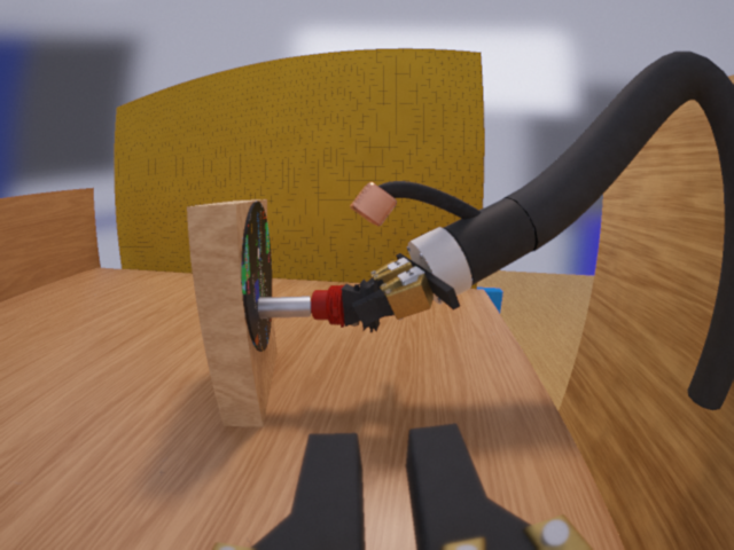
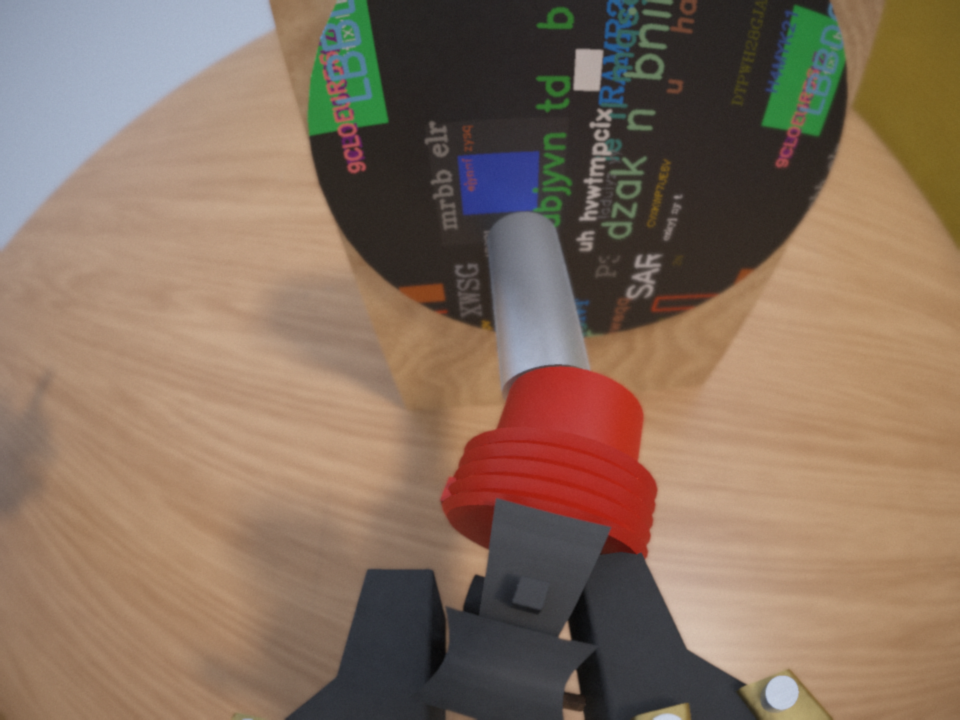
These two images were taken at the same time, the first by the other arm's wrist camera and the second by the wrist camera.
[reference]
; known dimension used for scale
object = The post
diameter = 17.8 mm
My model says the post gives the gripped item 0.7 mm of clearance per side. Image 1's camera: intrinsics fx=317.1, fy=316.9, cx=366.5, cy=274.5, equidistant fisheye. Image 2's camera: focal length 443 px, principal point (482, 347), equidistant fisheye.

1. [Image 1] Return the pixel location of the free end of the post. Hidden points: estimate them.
(310, 306)

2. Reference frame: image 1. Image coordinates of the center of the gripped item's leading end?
(316, 304)

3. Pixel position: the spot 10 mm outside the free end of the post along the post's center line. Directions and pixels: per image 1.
(322, 306)

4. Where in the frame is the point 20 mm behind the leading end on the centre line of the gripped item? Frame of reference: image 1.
(337, 305)

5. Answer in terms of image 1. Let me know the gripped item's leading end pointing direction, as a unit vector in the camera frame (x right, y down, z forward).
[-0.98, 0.02, 0.22]

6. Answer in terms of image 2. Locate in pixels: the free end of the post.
(547, 389)

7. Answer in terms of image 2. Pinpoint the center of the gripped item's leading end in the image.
(575, 410)

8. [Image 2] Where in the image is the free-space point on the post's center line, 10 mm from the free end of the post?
(554, 437)

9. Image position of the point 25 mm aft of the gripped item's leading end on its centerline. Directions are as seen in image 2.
(543, 535)

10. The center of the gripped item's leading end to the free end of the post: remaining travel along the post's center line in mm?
5 mm

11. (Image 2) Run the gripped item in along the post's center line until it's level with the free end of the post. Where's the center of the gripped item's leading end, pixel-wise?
(571, 388)

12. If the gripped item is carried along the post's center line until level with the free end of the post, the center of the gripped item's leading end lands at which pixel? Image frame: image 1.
(310, 305)

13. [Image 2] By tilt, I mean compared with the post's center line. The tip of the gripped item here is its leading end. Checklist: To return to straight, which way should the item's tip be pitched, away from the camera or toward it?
The tip should be pitched 9° toward the camera.

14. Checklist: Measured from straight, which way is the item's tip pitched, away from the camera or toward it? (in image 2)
The tip is pitched 9° away from the camera.

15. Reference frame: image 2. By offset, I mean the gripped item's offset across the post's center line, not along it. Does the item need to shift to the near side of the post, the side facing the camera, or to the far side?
near

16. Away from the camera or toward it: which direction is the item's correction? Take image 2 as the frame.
Toward the camera.
